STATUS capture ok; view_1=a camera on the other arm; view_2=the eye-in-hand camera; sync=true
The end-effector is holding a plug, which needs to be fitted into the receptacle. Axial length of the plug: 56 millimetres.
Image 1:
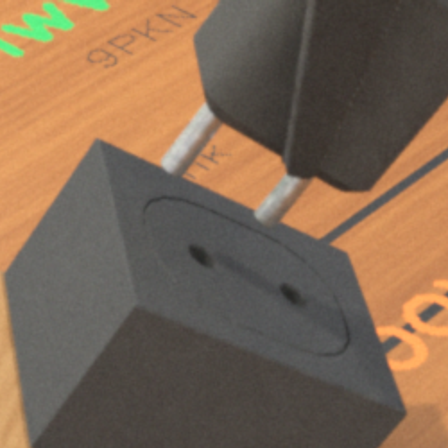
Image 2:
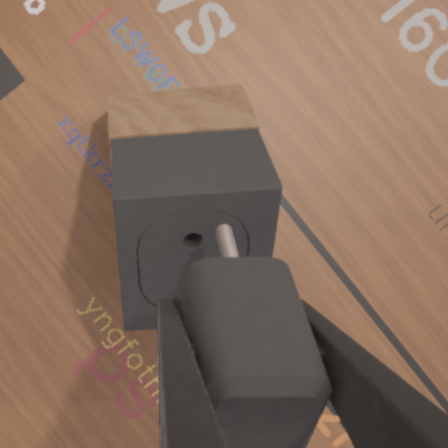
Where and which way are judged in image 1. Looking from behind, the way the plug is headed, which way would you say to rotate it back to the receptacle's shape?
Counterclockwise.

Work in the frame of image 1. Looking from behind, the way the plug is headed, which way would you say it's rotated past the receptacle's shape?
Clockwise.

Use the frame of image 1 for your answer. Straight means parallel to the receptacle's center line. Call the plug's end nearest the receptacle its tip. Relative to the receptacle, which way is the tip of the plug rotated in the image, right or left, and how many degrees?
Left, 2 degrees

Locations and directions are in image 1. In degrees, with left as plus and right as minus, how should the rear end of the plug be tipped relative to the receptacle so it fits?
+2°

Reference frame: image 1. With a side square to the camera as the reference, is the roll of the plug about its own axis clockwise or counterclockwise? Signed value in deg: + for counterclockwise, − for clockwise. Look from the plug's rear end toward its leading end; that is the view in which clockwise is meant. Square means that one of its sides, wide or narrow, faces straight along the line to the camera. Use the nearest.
24
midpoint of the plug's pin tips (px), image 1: [217, 196]
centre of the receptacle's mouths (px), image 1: [249, 276]
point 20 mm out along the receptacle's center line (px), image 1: [314, 191]
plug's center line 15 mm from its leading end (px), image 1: [269, 131]
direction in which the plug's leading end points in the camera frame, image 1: [-0.64, 0.65, 0.40]
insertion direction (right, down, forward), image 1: [-0.62, 0.66, 0.43]
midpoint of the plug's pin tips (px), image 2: [218, 255]
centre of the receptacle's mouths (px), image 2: [192, 264]
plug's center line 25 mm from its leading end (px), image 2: [233, 323]
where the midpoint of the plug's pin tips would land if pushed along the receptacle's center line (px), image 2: [213, 236]
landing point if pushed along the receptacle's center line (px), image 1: [191, 232]
